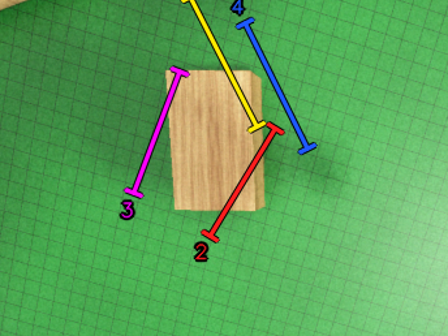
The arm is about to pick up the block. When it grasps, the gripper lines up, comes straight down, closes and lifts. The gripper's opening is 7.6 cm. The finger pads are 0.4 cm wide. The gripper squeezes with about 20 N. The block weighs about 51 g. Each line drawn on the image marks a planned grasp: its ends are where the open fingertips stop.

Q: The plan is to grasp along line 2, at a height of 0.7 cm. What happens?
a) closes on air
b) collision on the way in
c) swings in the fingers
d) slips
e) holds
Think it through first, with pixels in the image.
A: Open fingertips: [210, 236] and [275, 128]
Way in: clear.
The fingers overlap it by 1.8 cm from their tips.
They meet a corner or a slope.
That's too steep for friction to hold.
Answer: d
